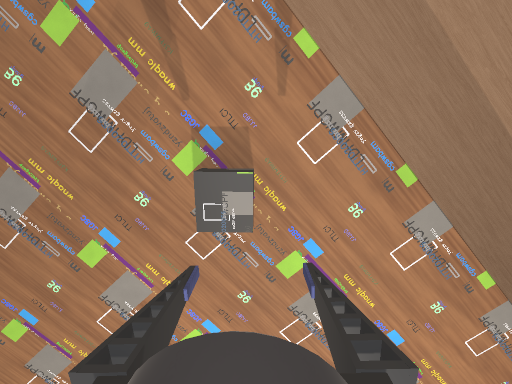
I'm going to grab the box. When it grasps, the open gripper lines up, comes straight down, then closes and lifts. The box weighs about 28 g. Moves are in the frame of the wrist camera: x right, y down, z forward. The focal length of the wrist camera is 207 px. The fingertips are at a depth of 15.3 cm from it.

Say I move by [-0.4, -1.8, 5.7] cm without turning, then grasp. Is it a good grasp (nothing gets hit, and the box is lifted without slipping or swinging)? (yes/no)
no

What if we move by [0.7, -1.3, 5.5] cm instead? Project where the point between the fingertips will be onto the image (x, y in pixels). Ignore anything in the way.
[258, 236]

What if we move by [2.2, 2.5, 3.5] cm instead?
[276, 282]
